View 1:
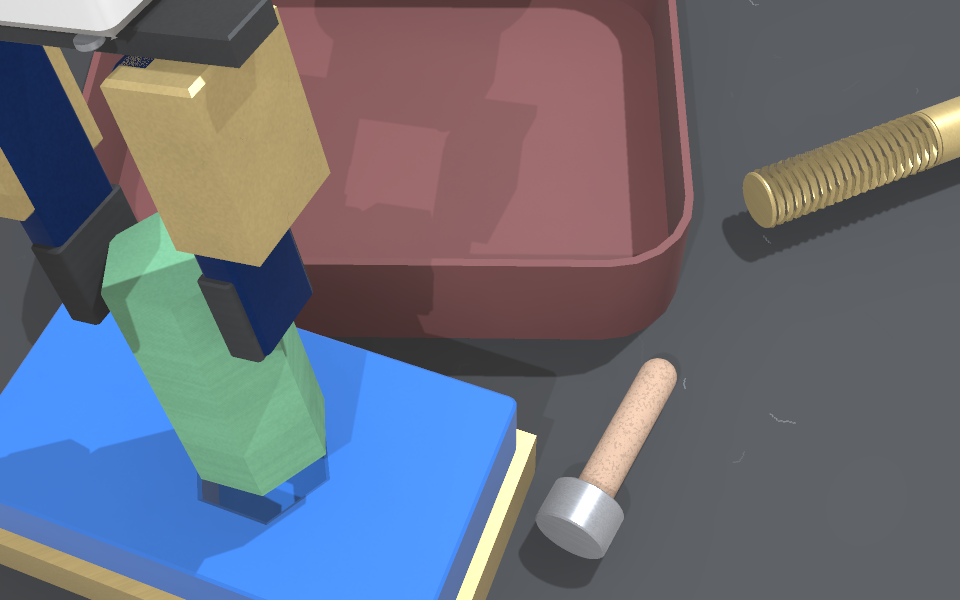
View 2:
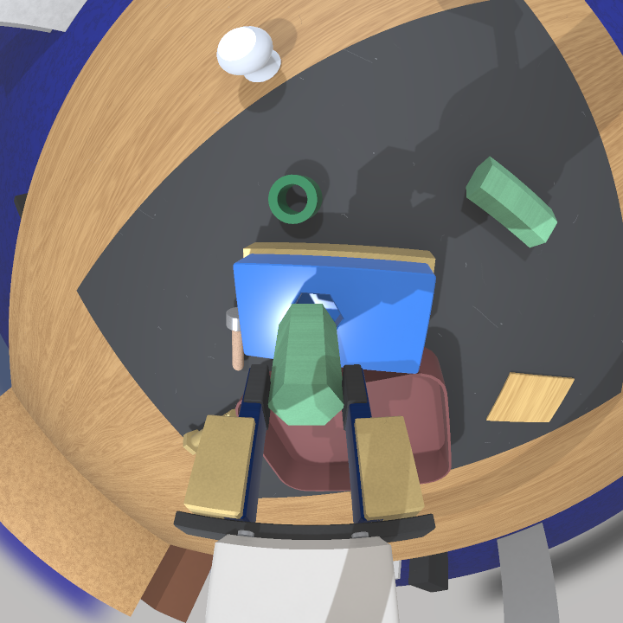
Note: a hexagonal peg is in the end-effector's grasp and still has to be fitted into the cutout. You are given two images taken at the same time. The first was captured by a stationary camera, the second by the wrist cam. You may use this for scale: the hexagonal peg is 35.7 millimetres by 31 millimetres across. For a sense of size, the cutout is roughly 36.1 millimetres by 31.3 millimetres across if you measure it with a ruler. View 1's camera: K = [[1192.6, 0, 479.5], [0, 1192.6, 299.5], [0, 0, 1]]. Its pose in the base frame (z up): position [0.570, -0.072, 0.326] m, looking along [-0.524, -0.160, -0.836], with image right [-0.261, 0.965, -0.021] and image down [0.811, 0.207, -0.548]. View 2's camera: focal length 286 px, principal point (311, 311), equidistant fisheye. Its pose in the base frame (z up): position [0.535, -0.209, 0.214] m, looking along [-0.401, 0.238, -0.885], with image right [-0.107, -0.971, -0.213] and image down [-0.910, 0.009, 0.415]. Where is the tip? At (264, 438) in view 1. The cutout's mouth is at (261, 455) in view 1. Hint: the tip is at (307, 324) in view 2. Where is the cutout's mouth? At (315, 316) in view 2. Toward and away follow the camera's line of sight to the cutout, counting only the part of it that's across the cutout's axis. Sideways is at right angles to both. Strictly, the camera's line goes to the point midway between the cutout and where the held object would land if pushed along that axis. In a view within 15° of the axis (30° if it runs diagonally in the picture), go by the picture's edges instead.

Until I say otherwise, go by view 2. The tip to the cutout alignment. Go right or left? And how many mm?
2.4 mm right
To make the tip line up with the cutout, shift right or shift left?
Right
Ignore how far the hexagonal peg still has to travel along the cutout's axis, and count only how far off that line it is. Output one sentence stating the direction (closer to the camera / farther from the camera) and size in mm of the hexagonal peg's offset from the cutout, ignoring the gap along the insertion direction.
The hexagonal peg is 1.3 mm farther from the camera.
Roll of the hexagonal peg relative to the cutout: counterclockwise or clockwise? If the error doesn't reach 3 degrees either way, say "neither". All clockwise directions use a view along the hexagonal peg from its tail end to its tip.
neither
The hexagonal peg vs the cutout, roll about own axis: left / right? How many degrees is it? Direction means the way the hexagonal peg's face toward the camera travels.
1 degree right
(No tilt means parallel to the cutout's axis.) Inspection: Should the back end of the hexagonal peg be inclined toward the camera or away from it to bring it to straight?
The back end should be inclined 3° toward the camera.
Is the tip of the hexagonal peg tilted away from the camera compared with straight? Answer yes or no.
no
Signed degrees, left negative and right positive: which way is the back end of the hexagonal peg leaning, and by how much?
+14°
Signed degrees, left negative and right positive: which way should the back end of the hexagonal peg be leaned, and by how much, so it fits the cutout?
-14°
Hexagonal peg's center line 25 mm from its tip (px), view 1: (233, 371)
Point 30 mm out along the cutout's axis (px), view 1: (239, 399)
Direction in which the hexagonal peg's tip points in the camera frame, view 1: [0.16, 0.70, 0.69]
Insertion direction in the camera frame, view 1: [0.02, 0.55, 0.84]
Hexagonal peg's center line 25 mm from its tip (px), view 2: (306, 351)
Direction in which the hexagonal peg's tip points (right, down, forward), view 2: [0.00, -0.55, 0.84]
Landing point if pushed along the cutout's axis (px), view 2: (311, 316)
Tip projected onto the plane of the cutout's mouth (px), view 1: (271, 458)
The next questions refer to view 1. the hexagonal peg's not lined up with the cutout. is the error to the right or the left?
to the right
